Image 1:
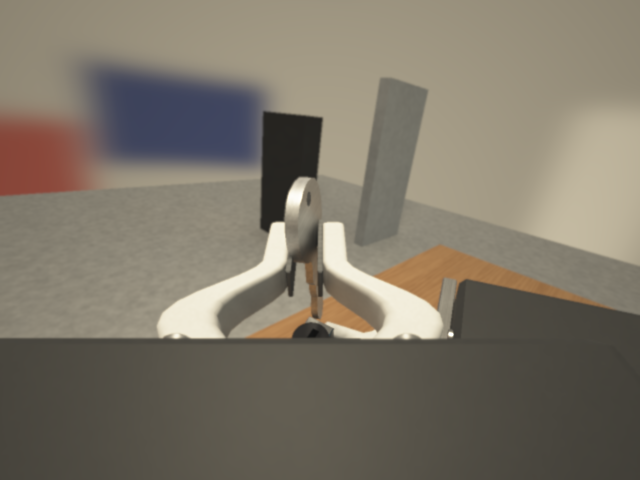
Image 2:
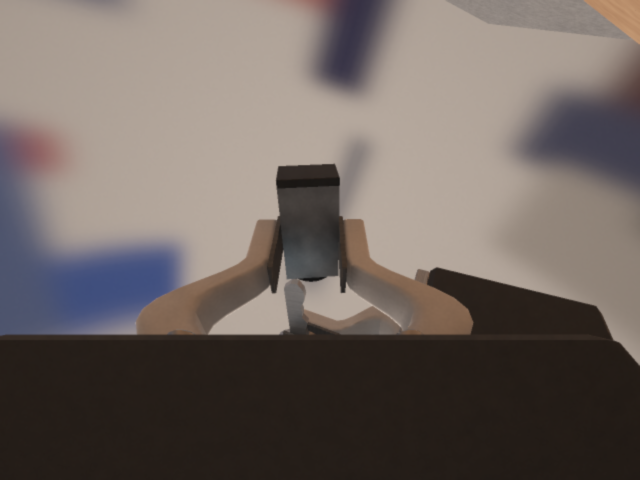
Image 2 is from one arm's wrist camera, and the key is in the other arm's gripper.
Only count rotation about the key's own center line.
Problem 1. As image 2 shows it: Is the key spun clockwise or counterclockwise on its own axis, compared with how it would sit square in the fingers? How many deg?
counterclockwise, 13 deg
